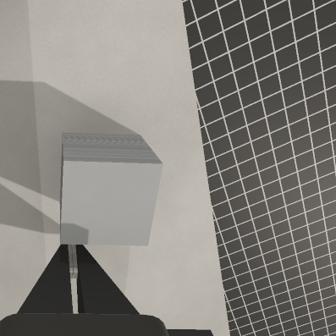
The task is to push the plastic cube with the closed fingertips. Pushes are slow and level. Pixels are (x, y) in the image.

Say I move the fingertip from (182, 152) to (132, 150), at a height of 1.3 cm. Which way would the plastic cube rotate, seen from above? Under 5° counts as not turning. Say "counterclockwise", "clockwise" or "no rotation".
counterclockwise
